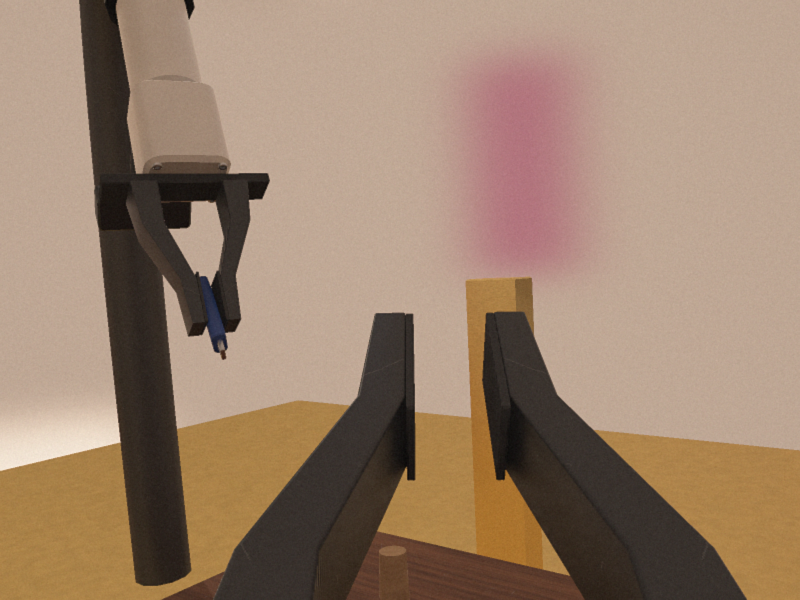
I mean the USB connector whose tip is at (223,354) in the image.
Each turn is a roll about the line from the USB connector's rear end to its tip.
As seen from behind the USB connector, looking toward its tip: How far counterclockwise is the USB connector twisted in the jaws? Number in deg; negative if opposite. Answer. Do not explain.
-13
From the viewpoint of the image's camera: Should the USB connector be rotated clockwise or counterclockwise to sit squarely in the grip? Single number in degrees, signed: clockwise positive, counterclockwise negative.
+13
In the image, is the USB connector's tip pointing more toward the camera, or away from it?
toward
